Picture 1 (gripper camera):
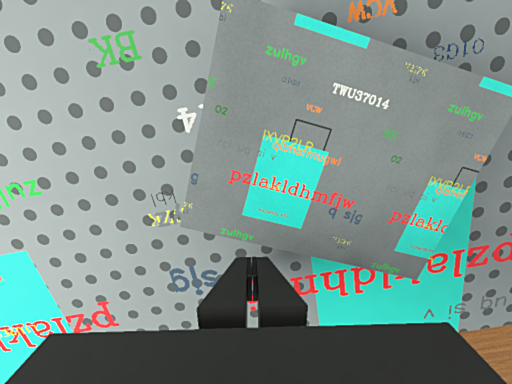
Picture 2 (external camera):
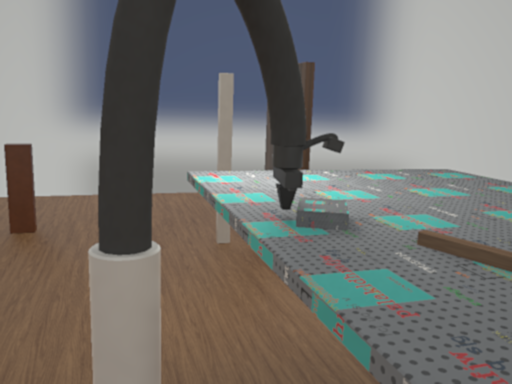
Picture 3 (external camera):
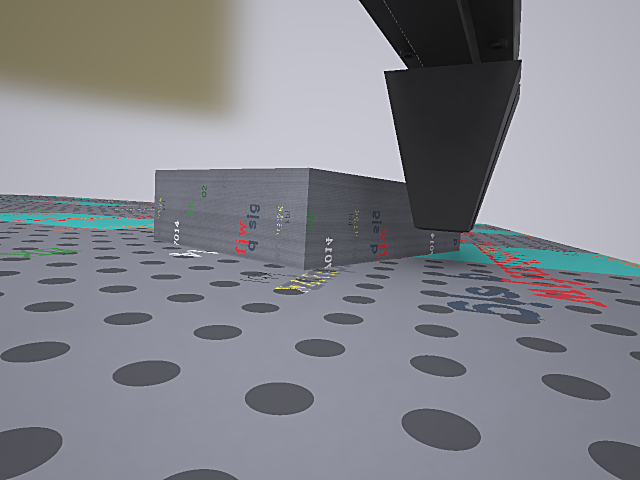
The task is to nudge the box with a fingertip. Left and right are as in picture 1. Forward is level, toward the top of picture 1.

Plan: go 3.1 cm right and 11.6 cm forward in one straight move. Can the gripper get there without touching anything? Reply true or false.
false
